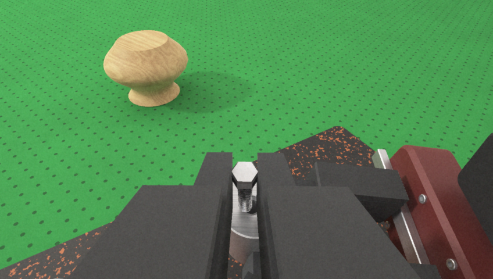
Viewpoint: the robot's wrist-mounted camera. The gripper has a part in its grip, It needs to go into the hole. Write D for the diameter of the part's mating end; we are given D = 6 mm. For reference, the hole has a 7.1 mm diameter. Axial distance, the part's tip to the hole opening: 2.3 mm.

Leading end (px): [245, 206]
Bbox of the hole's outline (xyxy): [243, 198, 259, 212]
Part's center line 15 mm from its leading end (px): [245, 189]
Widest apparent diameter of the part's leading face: 13 px
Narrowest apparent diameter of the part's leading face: 12 px
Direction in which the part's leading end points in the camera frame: [0.02, 0.62, 0.78]
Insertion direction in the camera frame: [0.01, 0.65, 0.76]
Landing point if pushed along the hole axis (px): [245, 208]
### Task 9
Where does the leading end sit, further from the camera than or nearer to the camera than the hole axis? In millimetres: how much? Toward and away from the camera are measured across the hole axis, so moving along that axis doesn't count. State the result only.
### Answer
1.7 mm nearer
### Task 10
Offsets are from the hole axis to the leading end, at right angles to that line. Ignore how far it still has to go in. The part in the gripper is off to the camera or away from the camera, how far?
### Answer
To the camera, 1.7 mm.
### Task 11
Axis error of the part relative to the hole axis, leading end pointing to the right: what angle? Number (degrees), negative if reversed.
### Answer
1
